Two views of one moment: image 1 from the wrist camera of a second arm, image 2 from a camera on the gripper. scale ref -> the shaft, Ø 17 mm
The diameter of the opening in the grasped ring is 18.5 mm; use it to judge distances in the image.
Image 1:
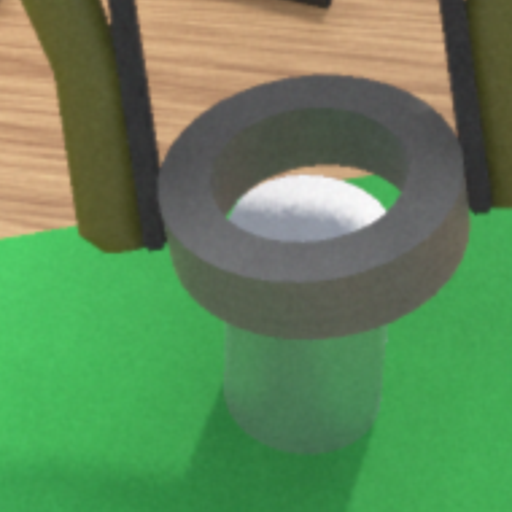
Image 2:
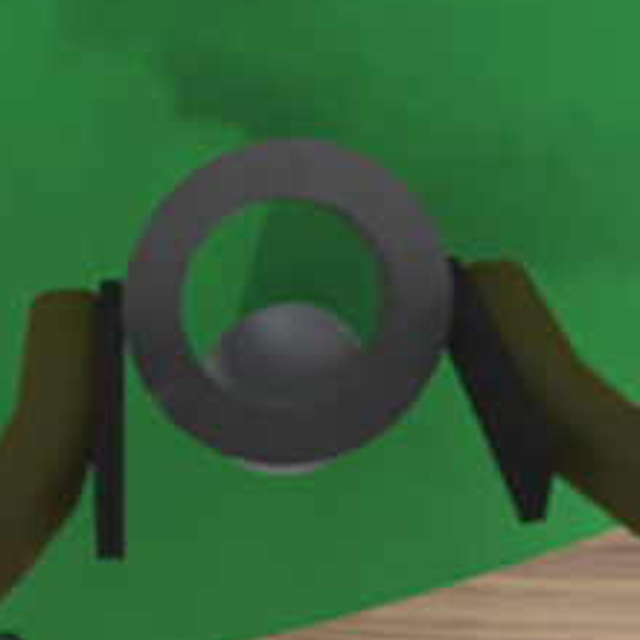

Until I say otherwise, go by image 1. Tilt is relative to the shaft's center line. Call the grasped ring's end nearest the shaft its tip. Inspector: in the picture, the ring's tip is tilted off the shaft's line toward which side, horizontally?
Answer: Right
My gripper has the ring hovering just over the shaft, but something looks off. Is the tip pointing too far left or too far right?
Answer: Too far right.
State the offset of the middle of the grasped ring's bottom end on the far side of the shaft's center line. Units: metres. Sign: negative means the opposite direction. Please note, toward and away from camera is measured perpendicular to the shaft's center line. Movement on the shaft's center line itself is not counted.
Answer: -0.0095
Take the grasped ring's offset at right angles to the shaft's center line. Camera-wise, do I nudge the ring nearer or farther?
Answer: farther
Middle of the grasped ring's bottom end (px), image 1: (317, 231)
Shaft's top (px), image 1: (310, 233)
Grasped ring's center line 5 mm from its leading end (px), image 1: (311, 192)
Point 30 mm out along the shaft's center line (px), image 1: (323, 3)
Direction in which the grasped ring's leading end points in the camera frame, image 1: [0.21, 0.81, 0.55]
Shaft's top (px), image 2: (284, 392)
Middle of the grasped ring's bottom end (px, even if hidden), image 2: (280, 300)
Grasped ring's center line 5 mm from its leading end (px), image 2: (286, 302)
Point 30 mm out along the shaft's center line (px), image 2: (267, 430)
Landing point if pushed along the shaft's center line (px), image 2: (284, 298)
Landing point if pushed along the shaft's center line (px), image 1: (313, 301)
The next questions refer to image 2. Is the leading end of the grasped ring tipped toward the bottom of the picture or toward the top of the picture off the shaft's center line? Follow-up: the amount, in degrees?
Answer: 1° up
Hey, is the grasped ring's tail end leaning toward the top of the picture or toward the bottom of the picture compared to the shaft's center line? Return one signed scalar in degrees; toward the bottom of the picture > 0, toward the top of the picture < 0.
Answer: 1
